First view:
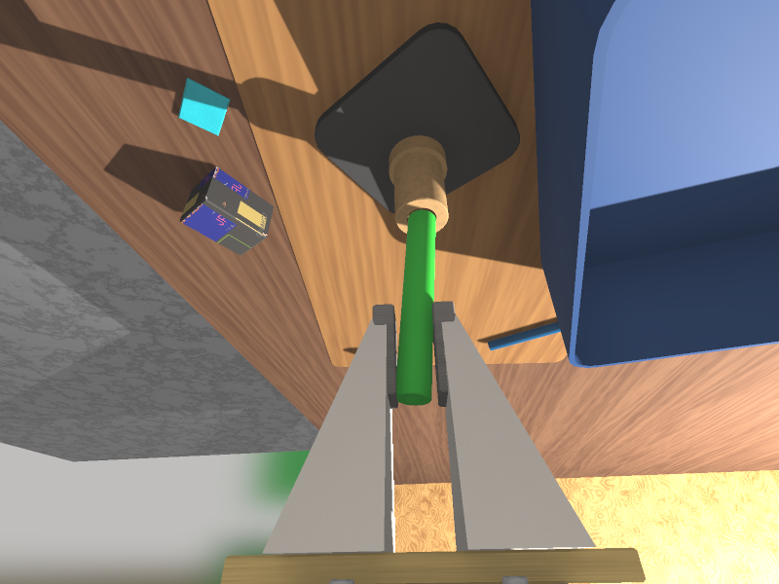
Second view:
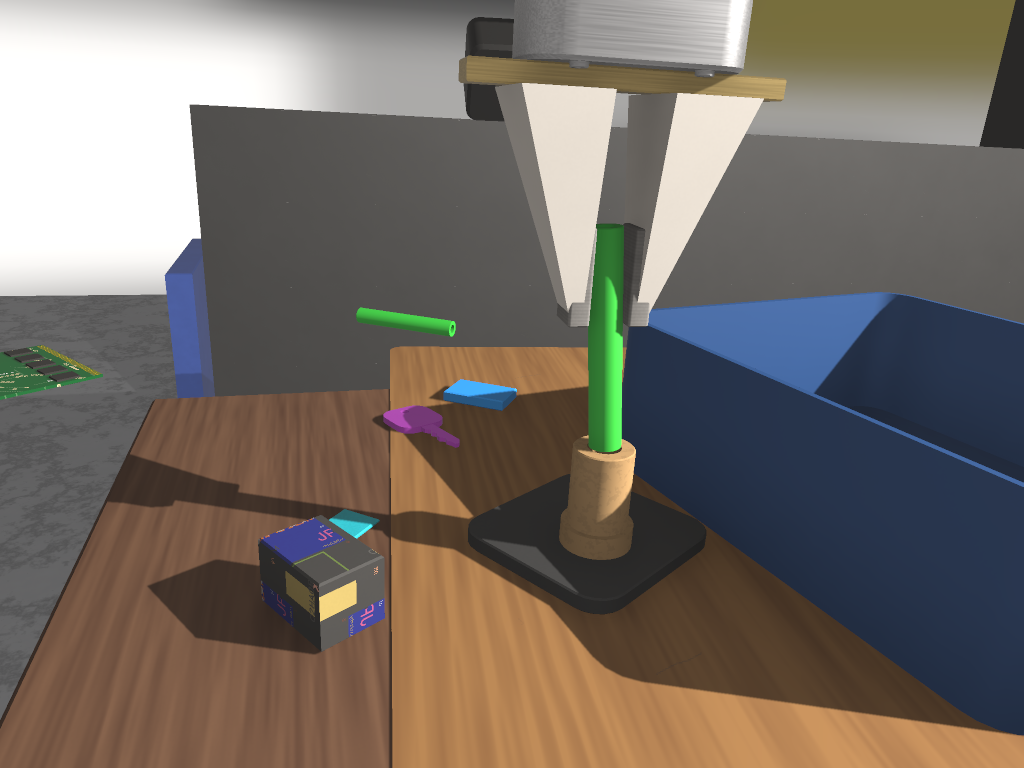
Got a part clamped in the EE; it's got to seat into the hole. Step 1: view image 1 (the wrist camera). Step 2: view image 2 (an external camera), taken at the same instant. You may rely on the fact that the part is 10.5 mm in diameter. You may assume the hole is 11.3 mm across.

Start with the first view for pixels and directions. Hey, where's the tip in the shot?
(421, 220)
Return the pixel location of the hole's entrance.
(421, 218)
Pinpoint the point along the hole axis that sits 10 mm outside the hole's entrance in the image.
(423, 238)
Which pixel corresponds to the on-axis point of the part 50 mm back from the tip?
(416, 337)
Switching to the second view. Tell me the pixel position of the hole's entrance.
(604, 446)
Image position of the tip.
(604, 445)
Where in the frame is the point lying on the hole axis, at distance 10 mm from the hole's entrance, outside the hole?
(607, 418)
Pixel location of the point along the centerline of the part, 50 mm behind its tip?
(605, 293)
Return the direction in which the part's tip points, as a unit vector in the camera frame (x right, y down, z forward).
[0.04, 0.94, 0.35]
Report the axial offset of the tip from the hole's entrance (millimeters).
1 mm
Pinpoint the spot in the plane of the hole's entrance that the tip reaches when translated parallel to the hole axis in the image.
(604, 446)
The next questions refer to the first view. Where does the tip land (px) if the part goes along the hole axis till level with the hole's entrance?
(421, 218)
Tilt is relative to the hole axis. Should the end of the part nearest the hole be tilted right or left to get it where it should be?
left
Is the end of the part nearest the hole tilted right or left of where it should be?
right
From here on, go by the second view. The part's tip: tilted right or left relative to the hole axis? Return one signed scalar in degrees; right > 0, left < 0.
5
